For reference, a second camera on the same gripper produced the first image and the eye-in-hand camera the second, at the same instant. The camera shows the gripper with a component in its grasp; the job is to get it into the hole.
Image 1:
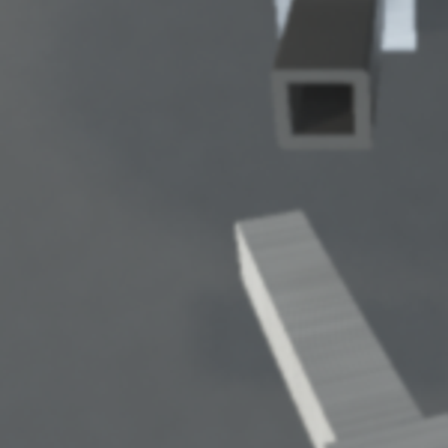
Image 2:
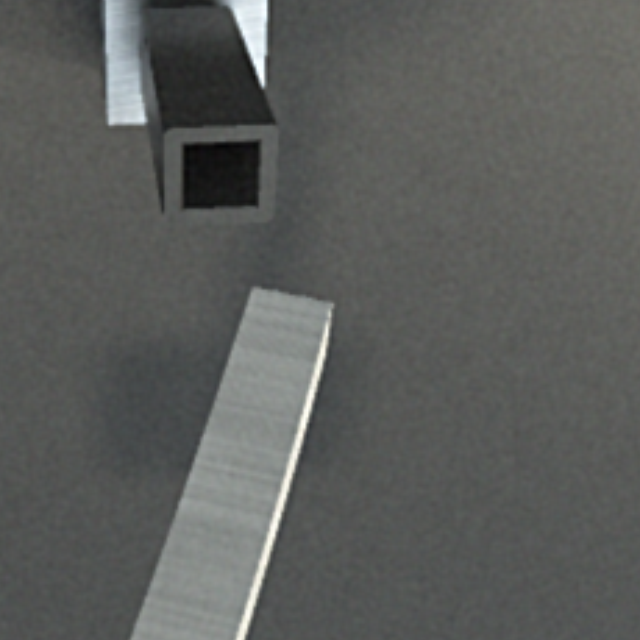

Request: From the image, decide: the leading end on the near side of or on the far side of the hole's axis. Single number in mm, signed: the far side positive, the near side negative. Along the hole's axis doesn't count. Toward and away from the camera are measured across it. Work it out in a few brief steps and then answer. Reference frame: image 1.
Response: Image 1: leading end at [271, 243], hole at [322, 110]
Image 2: leading end at [290, 318], hole at [220, 176]
Let g be the gap along the axis, d the offset away from image 1's camera, and s the offset to the right in image 1
s ≈ -3.8 mm
In image 1 it looks 20.2 mm out along the axis: 0.58 g + 0.82 d + 0.01 s = 20.2
In image 2 it looks 18.4 mm out along the axis: 0.53 g - 0.75 d - 0.39 s = 18.4
Solving: g = 33.4 mm, d = 1.1 mm
Answer: 1.1
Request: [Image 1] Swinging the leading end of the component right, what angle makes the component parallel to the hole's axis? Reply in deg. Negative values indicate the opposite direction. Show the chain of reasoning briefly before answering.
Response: Leading end at [271, 243]
30 mm back along its center line: [326, 355]
If it were straight, that would be at [238, 399]
The difference has a component of 77.6 px right
At about 8.26 px/mm, that's 77.6 / 8.26 = 9.4 mm
Its rear end leans asin(9.4 / 30) = 18° that way, so its leading end points left
Answer: 18
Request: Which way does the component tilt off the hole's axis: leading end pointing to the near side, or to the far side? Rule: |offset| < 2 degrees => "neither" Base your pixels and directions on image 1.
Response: Far side
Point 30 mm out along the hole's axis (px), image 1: [301, 226]
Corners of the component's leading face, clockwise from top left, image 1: [239, 222], [297, 212], [302, 262], [245, 273]
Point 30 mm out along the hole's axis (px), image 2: [253, 304]
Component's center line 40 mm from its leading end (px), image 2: [199, 611]
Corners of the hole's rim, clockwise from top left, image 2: [183, 145], [259, 141], [256, 207], [182, 210]
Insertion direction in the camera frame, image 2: [-0.02, -0.51, 0.86]
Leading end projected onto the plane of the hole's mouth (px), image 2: [247, 173]
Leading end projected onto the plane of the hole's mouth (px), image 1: [298, 111]
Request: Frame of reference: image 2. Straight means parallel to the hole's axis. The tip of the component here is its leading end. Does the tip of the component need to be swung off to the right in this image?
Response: No.
